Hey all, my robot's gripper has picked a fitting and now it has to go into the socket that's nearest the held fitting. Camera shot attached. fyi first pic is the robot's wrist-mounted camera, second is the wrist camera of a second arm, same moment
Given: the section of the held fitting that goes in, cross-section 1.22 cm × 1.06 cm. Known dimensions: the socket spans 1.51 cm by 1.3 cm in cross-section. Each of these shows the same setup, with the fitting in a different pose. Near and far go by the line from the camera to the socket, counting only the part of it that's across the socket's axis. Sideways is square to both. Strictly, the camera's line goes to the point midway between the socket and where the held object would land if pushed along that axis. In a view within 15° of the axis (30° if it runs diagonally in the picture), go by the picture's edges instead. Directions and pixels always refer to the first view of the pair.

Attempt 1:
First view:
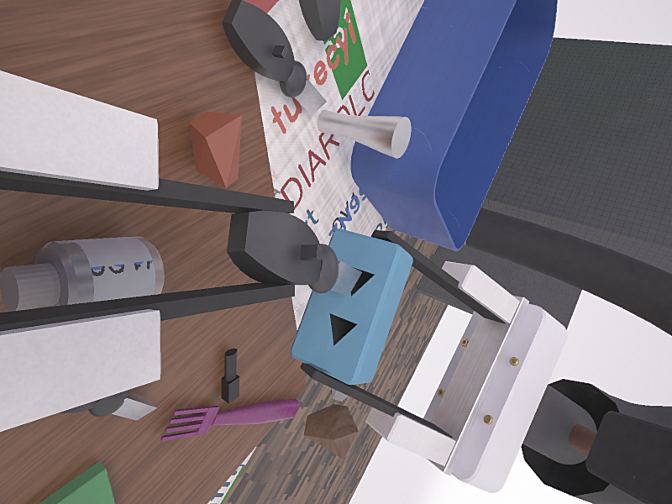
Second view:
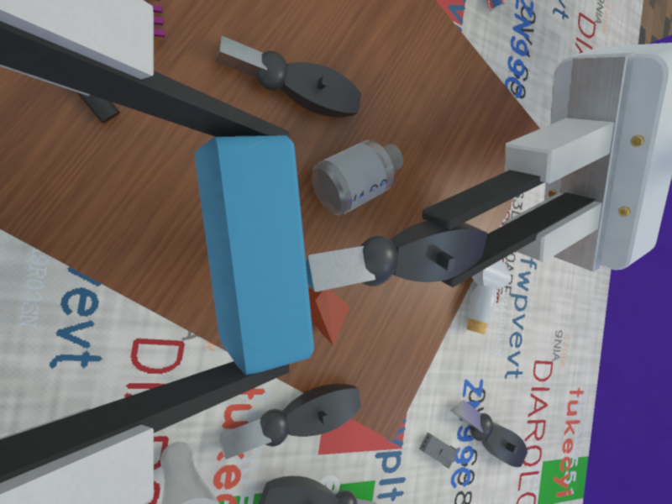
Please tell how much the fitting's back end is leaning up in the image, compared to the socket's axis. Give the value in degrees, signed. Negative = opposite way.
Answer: 0
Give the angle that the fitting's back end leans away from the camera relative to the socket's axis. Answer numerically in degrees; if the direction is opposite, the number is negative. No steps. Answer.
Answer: 0
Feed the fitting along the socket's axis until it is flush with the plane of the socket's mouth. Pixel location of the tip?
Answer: [354, 282]

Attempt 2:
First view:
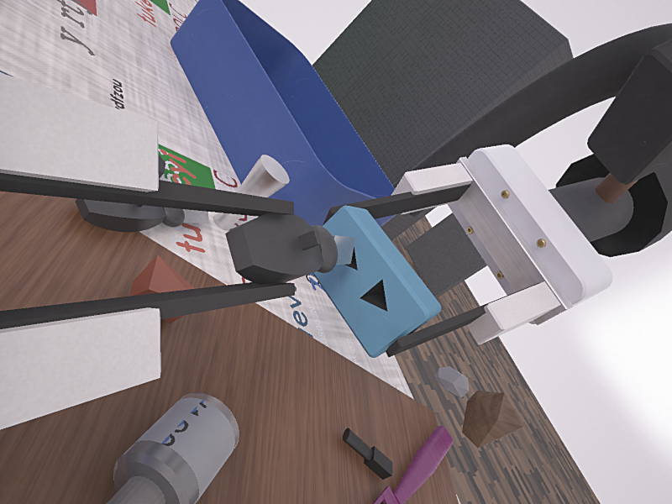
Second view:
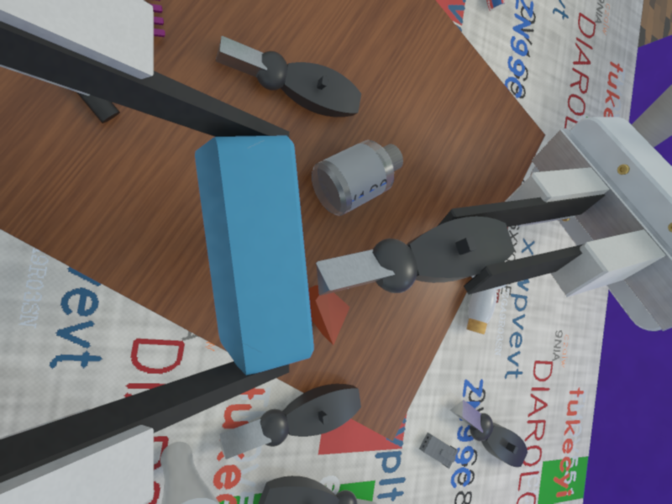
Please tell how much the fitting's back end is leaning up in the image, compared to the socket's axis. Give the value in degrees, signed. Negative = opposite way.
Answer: 0
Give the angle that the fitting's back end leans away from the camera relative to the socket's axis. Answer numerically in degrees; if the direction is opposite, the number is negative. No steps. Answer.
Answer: -5
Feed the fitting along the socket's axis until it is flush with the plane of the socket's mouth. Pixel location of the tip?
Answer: [354, 248]

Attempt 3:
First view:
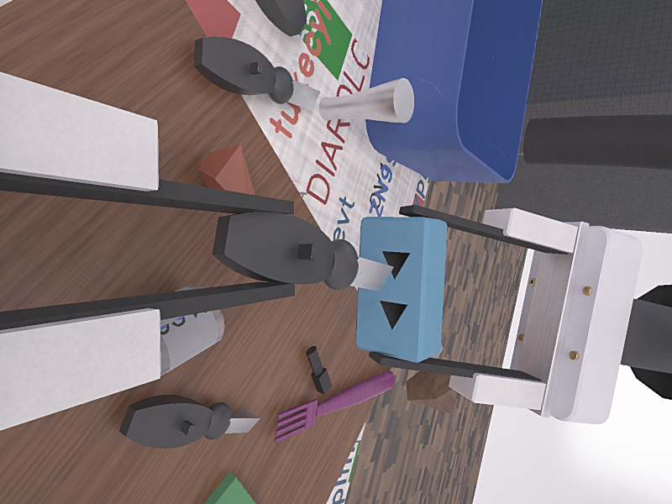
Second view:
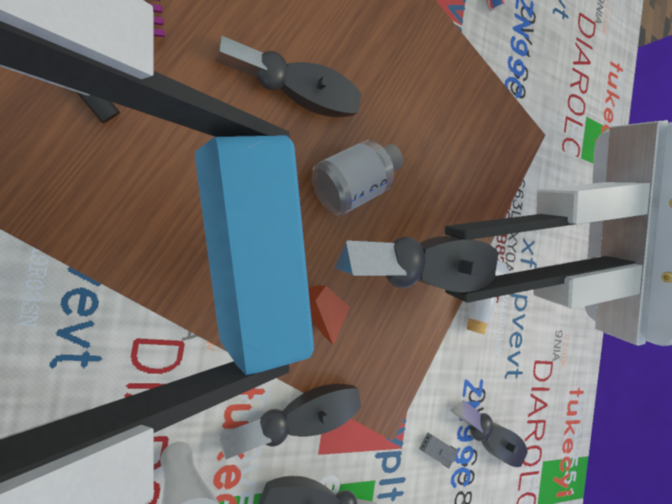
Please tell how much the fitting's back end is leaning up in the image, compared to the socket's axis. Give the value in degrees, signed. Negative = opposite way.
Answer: 11
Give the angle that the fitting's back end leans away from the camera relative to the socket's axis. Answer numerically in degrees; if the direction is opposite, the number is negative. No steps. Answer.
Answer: 4
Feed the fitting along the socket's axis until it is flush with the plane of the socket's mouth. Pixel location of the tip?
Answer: [401, 273]
